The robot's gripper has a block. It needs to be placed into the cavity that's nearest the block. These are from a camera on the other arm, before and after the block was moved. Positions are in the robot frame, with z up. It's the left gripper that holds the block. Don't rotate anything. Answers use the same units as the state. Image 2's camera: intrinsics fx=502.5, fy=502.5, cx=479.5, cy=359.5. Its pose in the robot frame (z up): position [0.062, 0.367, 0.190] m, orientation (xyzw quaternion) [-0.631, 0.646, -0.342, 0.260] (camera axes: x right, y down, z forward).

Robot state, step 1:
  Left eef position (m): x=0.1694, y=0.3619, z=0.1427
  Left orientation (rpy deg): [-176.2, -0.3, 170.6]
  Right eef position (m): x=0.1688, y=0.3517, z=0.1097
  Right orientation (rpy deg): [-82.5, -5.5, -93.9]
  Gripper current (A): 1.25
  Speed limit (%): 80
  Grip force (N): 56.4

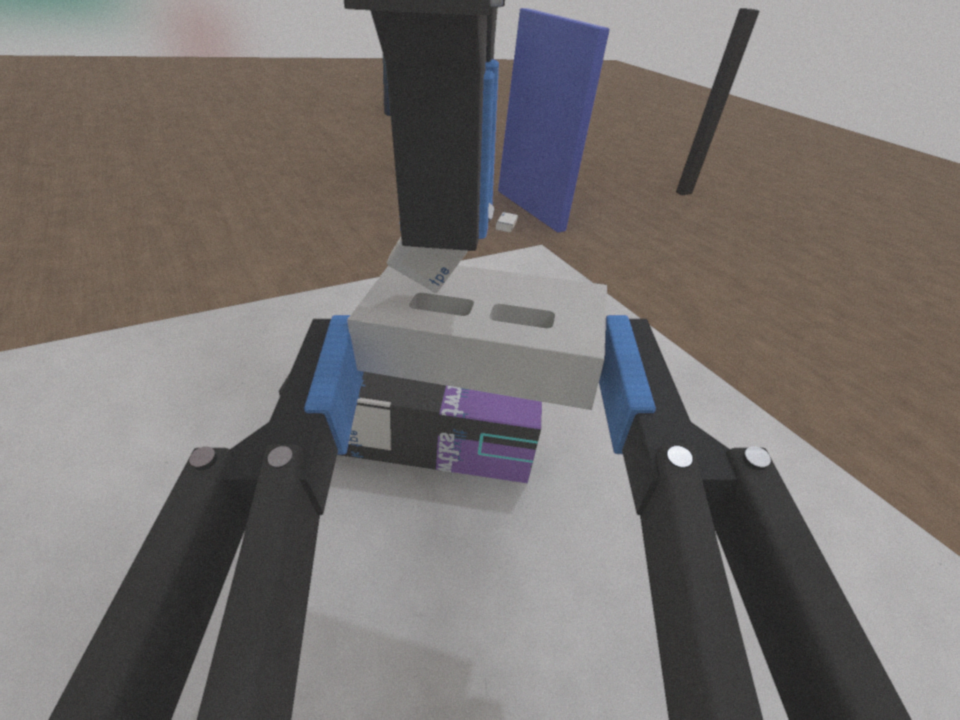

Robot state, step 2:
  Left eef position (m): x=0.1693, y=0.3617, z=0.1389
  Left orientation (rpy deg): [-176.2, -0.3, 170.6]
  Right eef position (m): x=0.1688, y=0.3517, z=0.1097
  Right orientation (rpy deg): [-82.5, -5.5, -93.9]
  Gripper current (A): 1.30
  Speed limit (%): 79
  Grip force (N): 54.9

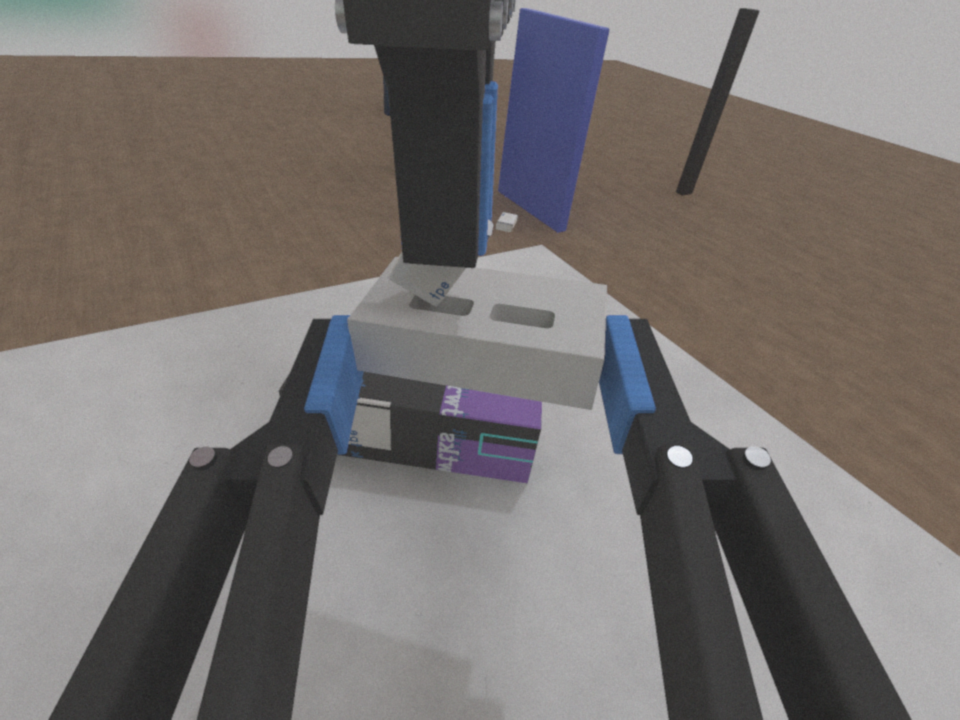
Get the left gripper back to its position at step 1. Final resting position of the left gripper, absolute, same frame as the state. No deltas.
x=0.1694, y=0.3619, z=0.1427
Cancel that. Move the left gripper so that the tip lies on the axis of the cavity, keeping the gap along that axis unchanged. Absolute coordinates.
x=0.1672, y=0.3552, z=0.1393
